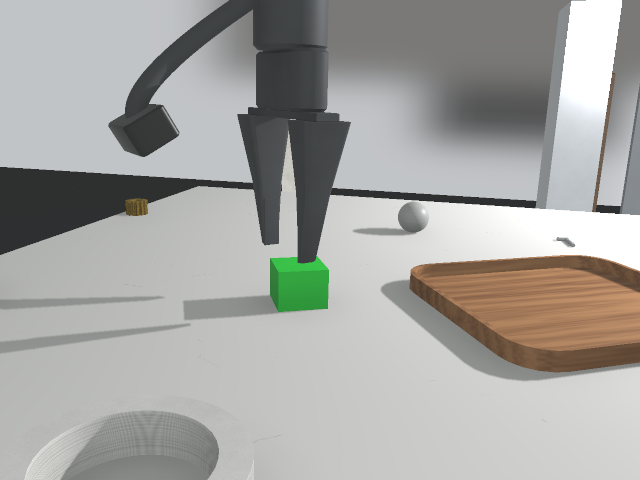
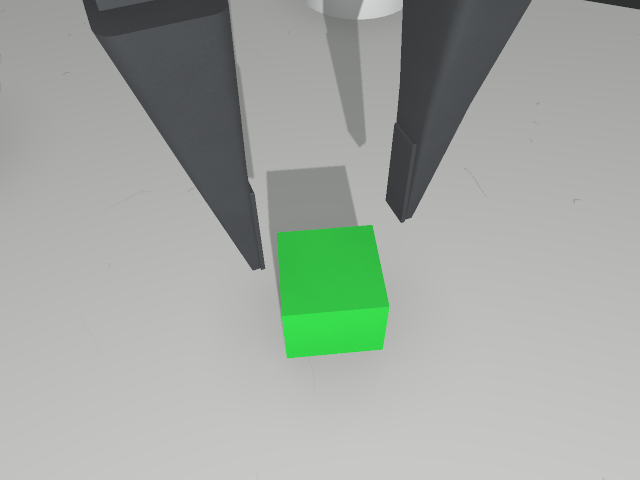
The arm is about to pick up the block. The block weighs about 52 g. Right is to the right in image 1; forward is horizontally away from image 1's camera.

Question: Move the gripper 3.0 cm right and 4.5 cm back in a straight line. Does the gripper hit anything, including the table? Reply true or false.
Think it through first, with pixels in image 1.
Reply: Path of the gripper's tip: (287, 252) to (324, 269)
Height above the table: 4.4 cm to 4.4 cm
Nothing is in the way.
Answer: false
